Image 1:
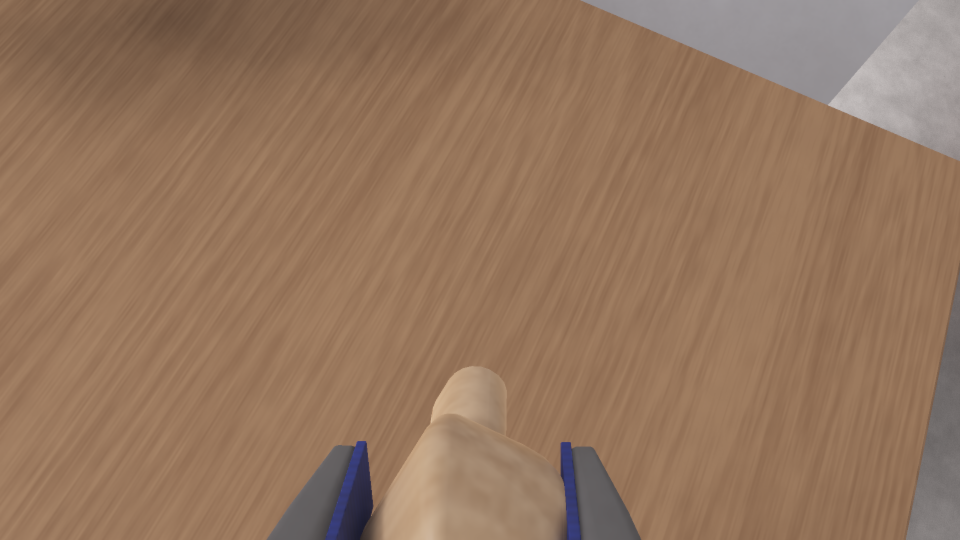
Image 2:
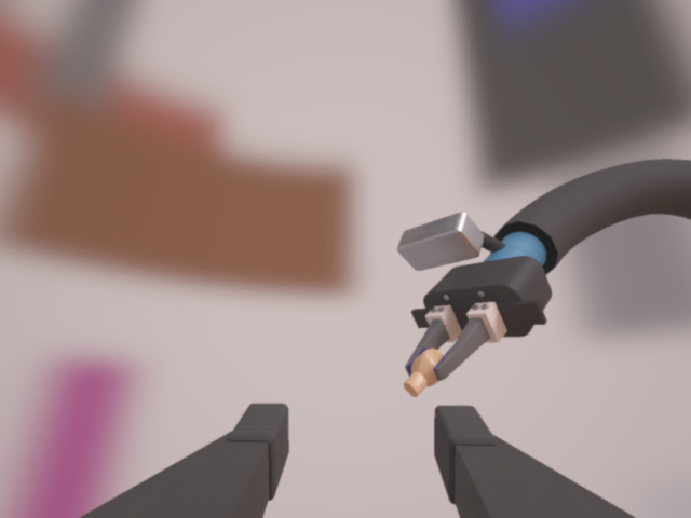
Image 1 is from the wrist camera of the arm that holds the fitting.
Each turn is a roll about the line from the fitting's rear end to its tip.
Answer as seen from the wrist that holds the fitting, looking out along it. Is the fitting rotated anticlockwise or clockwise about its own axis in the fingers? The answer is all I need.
Clockwise
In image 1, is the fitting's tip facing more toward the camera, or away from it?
Away
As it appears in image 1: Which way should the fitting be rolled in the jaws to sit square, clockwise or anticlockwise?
Anticlockwise
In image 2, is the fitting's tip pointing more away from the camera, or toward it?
Toward
